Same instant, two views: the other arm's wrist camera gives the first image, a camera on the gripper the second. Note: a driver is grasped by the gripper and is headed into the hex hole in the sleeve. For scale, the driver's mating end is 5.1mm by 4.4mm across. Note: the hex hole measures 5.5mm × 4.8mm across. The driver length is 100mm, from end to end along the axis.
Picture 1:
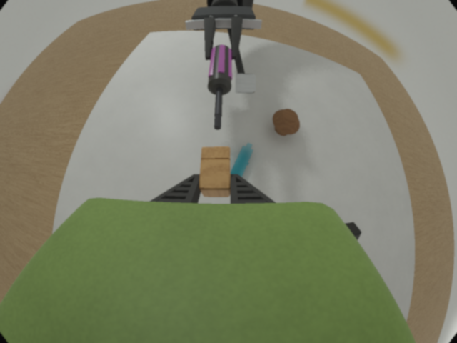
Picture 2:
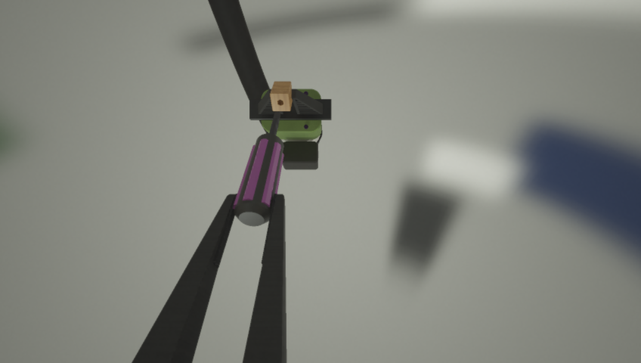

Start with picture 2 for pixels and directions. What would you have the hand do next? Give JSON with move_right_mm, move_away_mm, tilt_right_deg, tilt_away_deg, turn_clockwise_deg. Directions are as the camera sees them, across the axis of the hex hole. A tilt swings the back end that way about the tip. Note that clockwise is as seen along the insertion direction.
{"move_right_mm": 0.0, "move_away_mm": 0.0, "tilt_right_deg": 0, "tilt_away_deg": 0, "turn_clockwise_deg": 0}
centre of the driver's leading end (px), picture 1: (217, 128)
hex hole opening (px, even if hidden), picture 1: (216, 153)
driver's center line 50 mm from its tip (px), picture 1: (219, 79)
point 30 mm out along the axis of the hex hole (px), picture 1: (218, 113)
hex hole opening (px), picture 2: (280, 102)
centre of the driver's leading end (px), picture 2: (277, 113)
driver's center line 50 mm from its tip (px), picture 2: (267, 154)
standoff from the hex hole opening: 18.0 mm
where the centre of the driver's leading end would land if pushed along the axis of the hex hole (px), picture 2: (280, 102)
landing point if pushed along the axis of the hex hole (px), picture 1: (216, 153)
